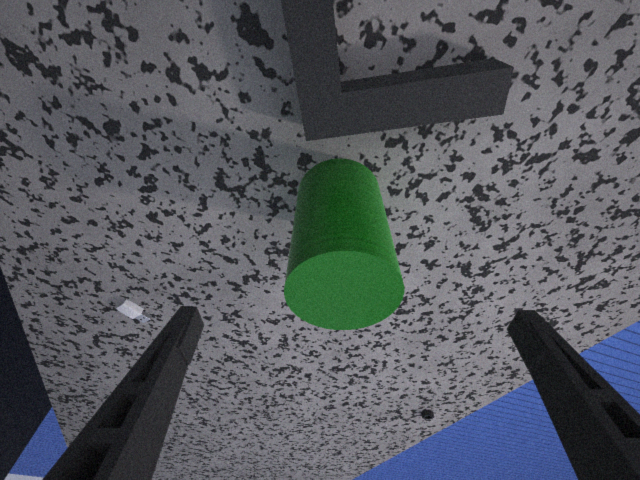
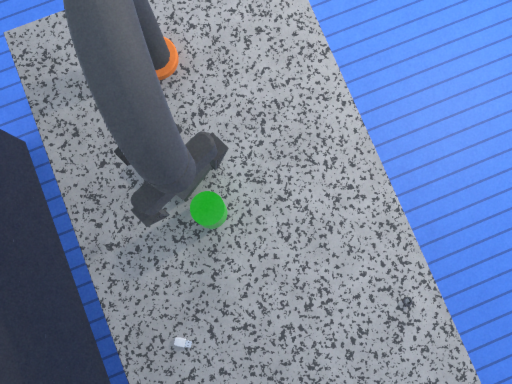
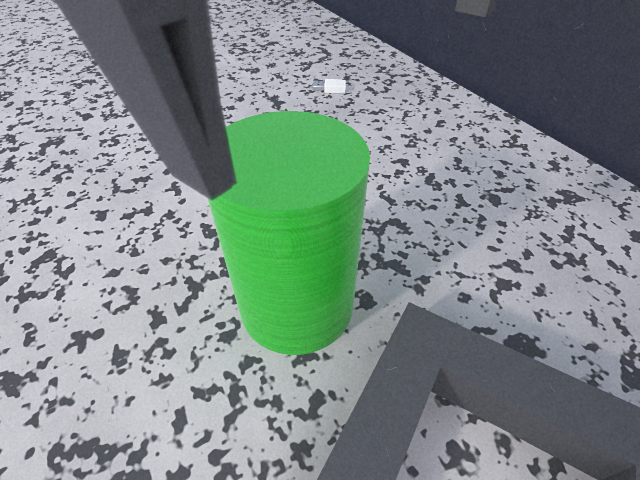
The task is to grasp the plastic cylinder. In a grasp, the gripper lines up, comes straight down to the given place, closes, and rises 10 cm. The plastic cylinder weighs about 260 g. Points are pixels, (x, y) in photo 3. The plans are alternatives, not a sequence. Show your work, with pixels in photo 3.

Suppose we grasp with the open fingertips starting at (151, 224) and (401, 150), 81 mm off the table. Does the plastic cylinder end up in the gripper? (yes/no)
Way in: clear.
The fingers overlap it by 15 mm from their tips.
Width at the pads: 61 mm
Once gripped, the pads press on it head-on.
Weight: about 260 g
Center of mass: (292, 242), 1 mm horizontally from the middle of where it's gripped
The pads can hold that.
Answer: yes

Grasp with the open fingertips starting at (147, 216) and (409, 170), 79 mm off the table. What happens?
Way in: clear.
The fingers overlap it by 18 mm from their tips.
Width at the pads: 61 mm
Once gripped, the pads press on it head-on.
Weight: about 260 g
Center of mass: (292, 242), 0 mm horizontally from the middle of where it's gripped
The pads can hold that.
Answer: It's held firmly, and lifts cleanly.

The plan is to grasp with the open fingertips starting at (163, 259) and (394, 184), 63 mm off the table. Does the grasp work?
Way in: clear.
The fingers overlap it by 33 mm from their tips.
Width at the pads: 61 mm
Once gripped, the pads press on it head-on.
Weight: about 260 g
Center of mass: (292, 242), 0 mm horizontally from the middle of where it's gripped
The pads can hold that.
Answer: Yes.

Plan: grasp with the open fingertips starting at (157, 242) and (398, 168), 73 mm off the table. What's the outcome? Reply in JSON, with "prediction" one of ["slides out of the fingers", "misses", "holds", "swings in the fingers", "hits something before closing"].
Way in: clear.
The fingers overlap it by 24 mm from their tips.
Width at the pads: 61 mm
Once gripped, the pads press on it head-on.
Weight: about 260 g
Center of mass: (292, 242), 1 mm horizontally from the middle of where it's gripped
The pads can hold that.
Answer: {"prediction": "holds"}

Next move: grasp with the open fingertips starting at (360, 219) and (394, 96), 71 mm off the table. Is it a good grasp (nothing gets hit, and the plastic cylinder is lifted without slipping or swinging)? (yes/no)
Way in: a finger hits the plastic cylinder at (367, 169).
Answer: no

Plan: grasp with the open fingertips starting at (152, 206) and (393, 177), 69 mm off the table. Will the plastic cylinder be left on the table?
Way in: clear.
The fingers overlap it by 28 mm from their tips.
Width at the pads: 59 mm
Once gripped, the pads press on it about 20° from head-on.
Weight: about 260 g
Center of mass: (292, 242), 13 mm horizontally from the middle of where it's gripped
The pads can hold that.
Answer: No

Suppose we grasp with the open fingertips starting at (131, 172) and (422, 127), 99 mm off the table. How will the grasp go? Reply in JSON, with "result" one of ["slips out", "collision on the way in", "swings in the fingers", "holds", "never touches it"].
Way in: clear.
Between the pads: nothing. They close 3 mm short of it.
Answer: {"result": "never touches it"}

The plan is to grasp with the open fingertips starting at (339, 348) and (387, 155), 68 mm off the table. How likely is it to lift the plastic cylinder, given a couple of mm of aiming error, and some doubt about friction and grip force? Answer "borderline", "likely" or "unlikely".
Way in: clear.
The fingers overlap it by 29 mm from their tips.
They meet a corner or a slope.
That's too steep for friction to hold.
Answer: unlikely
